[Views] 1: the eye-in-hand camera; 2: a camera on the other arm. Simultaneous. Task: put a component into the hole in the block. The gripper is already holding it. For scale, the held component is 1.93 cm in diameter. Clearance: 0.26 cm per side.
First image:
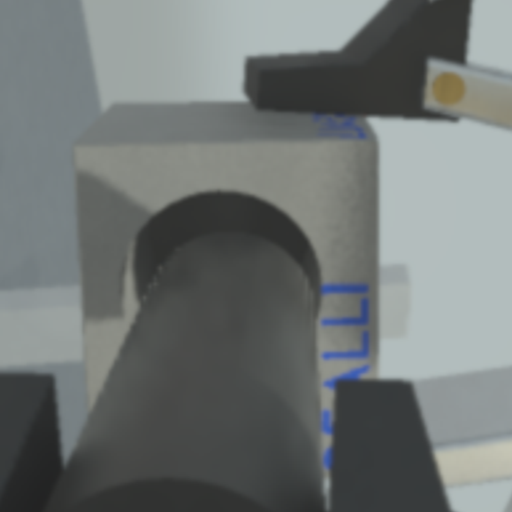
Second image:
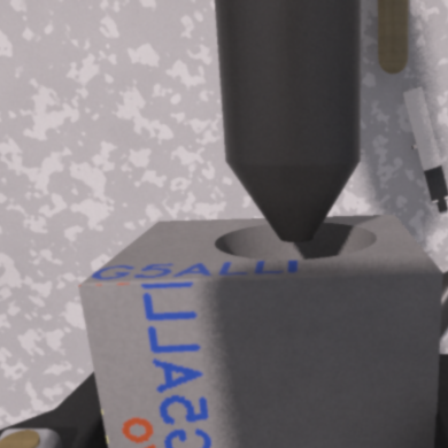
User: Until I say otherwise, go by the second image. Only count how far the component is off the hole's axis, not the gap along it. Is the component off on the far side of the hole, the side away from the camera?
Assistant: No
